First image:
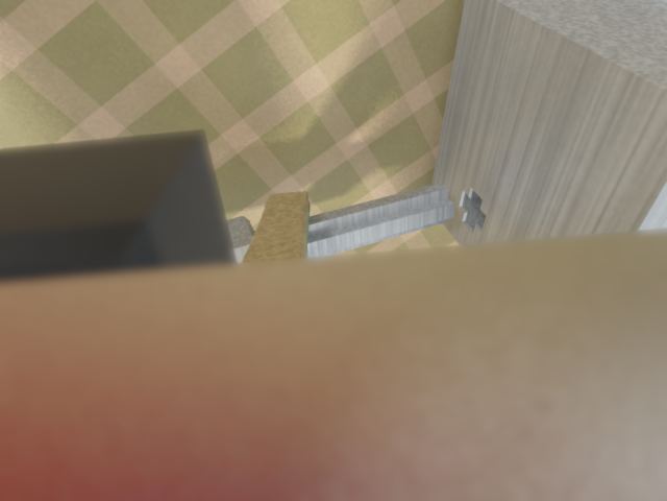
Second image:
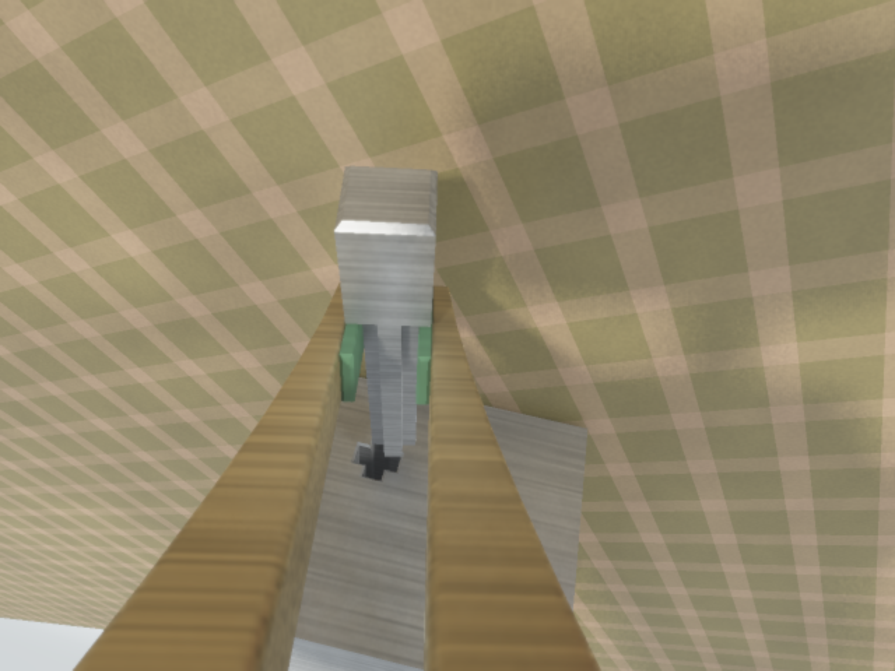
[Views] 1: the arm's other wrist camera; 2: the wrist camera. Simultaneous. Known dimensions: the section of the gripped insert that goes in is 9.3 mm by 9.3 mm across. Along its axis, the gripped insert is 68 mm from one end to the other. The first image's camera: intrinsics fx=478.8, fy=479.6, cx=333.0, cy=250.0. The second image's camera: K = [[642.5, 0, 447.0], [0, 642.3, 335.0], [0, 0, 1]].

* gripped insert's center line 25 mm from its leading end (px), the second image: x=392, y=373
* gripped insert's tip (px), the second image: x=394, y=437
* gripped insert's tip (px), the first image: x=443, y=202
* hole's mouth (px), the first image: x=471, y=211
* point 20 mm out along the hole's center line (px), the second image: x=378, y=410
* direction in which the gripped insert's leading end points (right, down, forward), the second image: [-0.05, 0.60, 0.80]
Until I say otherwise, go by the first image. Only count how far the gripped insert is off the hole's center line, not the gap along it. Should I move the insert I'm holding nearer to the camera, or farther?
I should move it farther.
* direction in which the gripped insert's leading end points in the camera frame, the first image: [0.93, -0.26, 0.24]
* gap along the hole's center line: 7.6 mm
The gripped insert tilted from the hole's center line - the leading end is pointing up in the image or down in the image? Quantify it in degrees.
3° up
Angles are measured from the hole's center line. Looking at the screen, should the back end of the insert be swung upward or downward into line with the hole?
upward
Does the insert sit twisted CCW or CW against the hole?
It sits twisted 11° CCW.
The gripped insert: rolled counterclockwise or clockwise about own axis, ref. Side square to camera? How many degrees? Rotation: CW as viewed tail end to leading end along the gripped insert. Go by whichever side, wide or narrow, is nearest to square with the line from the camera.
32° clockwise
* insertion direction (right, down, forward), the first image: [0.95, -0.22, 0.24]
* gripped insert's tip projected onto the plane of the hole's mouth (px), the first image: x=470, y=196
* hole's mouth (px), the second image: x=377, y=457
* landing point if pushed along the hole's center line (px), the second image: x=393, y=453
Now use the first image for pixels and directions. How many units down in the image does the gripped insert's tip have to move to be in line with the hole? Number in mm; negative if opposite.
3.6
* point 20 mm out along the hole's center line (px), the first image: x=399, y=227
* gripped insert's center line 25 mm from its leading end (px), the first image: x=349, y=228
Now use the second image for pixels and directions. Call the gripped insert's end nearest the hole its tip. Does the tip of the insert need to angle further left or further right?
Further left
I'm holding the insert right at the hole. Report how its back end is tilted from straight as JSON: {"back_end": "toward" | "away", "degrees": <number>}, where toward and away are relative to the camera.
{"back_end": "toward", "degrees": 2}
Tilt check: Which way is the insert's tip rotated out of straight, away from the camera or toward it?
The tip is rotated 2° away from the camera.
